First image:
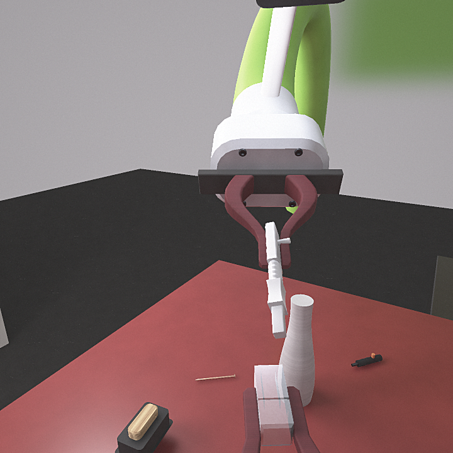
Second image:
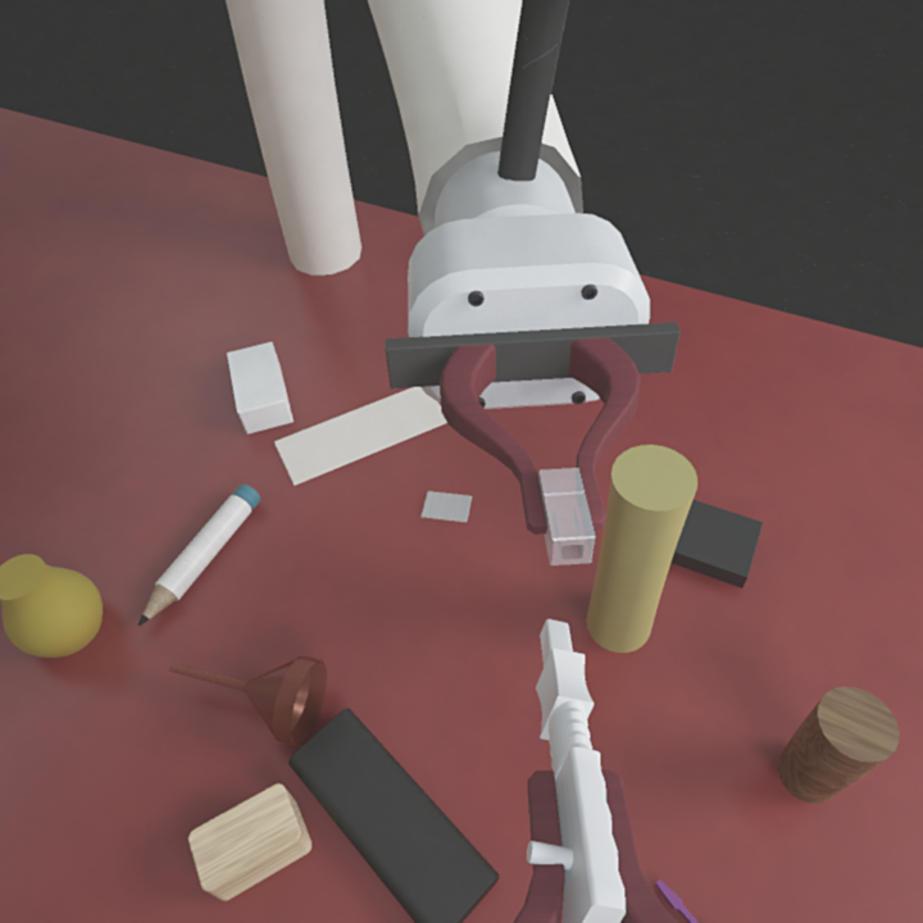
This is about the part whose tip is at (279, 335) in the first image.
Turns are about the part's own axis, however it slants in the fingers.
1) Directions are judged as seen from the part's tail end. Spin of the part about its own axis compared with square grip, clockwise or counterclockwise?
clockwise
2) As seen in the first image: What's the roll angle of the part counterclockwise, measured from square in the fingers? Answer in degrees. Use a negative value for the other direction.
17
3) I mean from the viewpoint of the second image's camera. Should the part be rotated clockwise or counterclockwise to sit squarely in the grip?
counterclockwise
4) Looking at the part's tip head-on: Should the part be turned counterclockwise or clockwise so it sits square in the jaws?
clockwise
